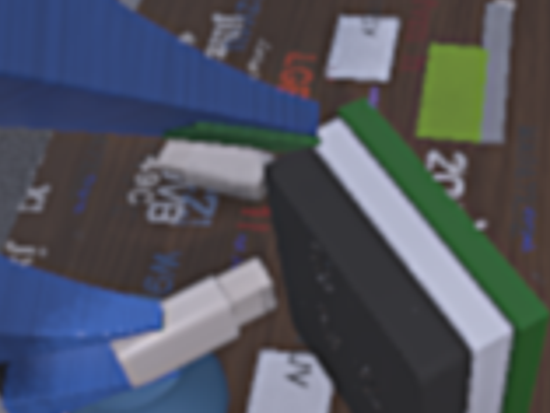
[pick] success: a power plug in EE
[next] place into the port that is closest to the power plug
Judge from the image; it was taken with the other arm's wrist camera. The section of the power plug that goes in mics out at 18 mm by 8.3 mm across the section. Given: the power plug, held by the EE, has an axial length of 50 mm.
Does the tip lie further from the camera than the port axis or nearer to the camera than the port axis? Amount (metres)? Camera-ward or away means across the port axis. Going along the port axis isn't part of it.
Can't tell exactly from this view: probably between 0.016 m nearer and 0.004 m further. A closer look or another angle would help.
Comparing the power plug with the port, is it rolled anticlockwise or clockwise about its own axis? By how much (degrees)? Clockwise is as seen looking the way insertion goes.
Unclear from this view: probably between 23° clockwise and 4° anticlockwise. A closer look or another angle would help.
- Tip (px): [267, 285]
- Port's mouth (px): [321, 268]
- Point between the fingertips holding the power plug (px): [172, 341]
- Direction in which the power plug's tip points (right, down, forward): [0.85, -0.45, 0.29]
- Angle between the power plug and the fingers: 30°
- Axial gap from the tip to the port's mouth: 0.017 m
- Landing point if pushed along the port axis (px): [316, 259]
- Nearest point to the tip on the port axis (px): [272, 293]
